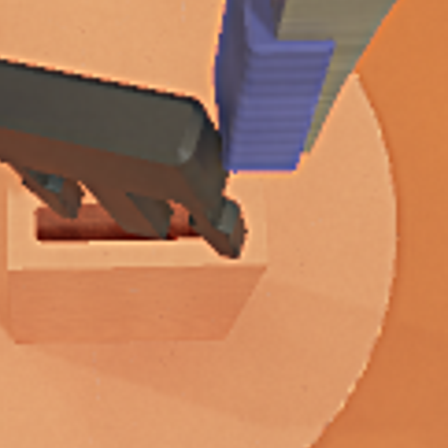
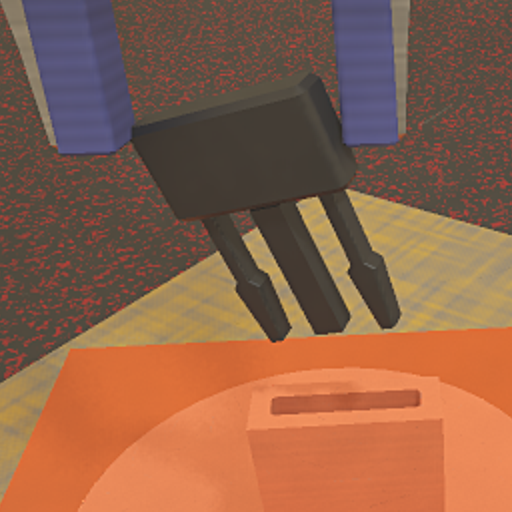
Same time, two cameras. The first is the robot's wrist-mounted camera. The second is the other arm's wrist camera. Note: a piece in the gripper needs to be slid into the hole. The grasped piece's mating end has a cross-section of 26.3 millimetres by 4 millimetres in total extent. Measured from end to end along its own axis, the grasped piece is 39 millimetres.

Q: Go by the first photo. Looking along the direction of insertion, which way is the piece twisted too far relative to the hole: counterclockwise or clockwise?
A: clockwise
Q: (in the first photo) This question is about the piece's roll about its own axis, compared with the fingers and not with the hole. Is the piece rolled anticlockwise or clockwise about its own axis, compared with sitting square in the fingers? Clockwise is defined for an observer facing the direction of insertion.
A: clockwise
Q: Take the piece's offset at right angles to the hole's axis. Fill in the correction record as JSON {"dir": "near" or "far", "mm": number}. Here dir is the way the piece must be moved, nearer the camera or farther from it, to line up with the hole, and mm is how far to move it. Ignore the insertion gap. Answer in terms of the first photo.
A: {"dir": "far", "mm": 5.9}
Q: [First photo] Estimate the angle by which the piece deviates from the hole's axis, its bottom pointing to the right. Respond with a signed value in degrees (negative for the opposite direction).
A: 18
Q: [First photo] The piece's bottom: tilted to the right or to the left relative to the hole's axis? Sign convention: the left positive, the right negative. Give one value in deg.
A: -18
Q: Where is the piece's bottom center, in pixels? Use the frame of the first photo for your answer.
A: [150, 222]
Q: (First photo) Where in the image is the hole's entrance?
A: [136, 221]
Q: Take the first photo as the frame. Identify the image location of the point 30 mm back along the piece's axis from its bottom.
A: [77, 133]
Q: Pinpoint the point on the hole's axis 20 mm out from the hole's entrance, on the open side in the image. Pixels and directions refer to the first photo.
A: [146, 175]
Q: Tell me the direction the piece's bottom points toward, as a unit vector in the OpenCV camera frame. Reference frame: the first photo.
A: [0.34, 0.36, 0.87]
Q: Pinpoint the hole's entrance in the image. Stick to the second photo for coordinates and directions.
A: [346, 402]
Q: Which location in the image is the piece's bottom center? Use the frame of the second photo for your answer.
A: [334, 328]
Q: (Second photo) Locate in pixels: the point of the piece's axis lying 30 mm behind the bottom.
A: [248, 161]
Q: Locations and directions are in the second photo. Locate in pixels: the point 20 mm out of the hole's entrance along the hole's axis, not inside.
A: [335, 311]
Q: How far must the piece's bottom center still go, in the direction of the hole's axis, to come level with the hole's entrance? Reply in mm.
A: 20.7 mm
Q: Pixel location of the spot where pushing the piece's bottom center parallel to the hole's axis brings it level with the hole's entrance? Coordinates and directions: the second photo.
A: [346, 423]
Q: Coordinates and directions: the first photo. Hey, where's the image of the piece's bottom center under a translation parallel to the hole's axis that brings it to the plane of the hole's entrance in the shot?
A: [139, 265]
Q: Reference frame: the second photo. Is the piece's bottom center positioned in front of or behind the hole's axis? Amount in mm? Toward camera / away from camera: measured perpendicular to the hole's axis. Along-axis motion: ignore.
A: in front, 6.2 mm
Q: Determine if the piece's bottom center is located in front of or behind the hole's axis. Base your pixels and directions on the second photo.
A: in front
